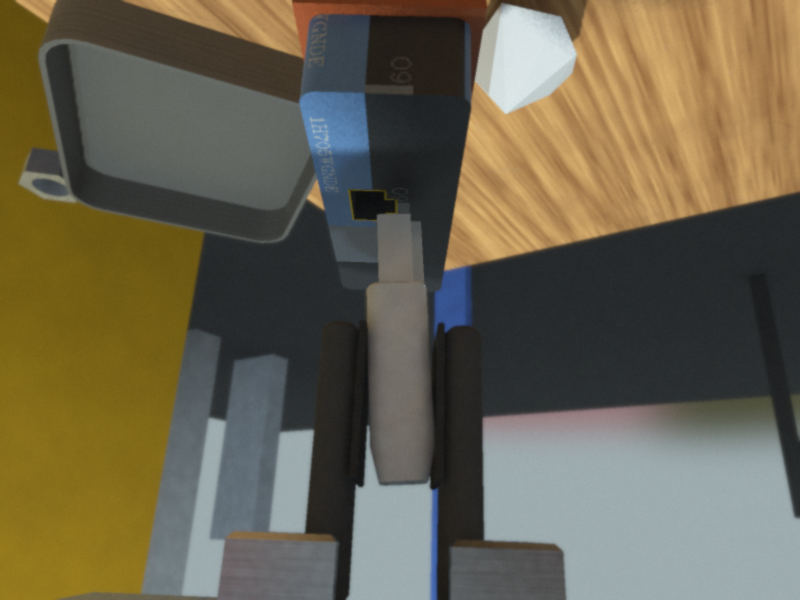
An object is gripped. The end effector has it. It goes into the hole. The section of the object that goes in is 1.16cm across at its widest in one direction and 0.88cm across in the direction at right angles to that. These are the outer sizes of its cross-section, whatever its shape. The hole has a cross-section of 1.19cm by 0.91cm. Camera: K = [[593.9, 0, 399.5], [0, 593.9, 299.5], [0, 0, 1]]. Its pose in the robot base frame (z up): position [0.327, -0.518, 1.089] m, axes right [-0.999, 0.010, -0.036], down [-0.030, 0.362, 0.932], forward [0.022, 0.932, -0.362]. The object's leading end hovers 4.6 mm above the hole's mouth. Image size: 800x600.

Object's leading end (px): (393,227)
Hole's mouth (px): (368,205)
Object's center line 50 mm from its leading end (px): (403,477)
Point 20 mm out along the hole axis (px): (362,294)
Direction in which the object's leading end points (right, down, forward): [-0.04, -0.93, 0.36]
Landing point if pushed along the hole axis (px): (394,207)
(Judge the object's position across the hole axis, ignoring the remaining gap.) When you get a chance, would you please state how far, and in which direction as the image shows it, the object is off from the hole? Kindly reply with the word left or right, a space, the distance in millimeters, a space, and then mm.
right 5.5 mm
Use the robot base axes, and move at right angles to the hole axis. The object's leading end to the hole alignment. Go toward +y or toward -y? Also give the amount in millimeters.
-y, 0.5 mm
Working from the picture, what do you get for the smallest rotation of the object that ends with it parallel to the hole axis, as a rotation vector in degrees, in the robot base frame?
[0, 4, 0]
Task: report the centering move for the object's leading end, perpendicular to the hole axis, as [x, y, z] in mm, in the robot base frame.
[5.5, -0.5, 0.0]
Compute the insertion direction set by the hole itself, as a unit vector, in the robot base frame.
[0.00, 0.00, -1.00]
